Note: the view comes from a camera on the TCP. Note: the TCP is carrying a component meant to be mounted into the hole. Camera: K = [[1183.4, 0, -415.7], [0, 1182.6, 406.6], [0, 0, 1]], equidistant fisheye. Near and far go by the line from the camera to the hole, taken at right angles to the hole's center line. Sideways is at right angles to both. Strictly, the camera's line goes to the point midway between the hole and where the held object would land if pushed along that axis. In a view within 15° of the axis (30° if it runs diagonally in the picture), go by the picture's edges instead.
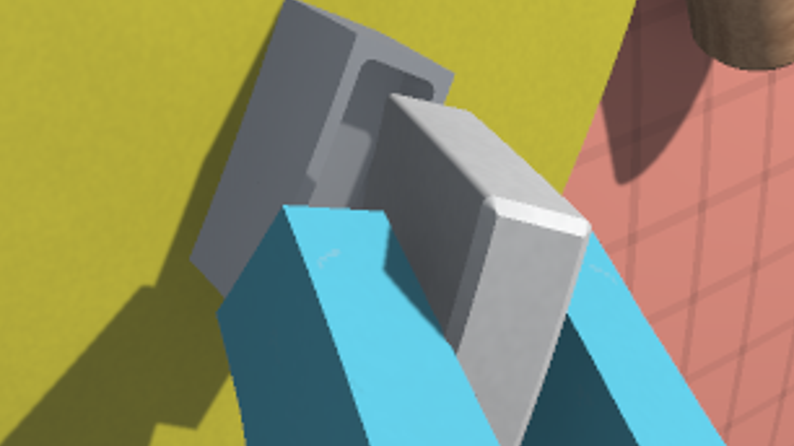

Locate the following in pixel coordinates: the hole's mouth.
(353, 197)

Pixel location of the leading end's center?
(398, 234)

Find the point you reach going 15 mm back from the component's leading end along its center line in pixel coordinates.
(456, 327)

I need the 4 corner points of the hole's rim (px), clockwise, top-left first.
(364, 55), (437, 84), (336, 325), (264, 307)

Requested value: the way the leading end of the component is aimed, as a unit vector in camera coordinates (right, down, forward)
[0.38, -0.47, 0.80]

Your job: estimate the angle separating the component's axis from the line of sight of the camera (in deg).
24

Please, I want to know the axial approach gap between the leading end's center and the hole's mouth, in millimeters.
6.3

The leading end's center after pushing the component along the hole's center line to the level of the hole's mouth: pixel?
(351, 196)

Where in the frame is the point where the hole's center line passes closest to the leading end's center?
(400, 235)

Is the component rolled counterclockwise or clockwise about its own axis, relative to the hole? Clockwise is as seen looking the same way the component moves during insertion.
Counterclockwise

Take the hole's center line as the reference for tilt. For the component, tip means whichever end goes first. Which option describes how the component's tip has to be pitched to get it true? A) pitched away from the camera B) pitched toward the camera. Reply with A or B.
B

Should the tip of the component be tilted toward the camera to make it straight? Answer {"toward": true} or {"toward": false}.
{"toward": true}
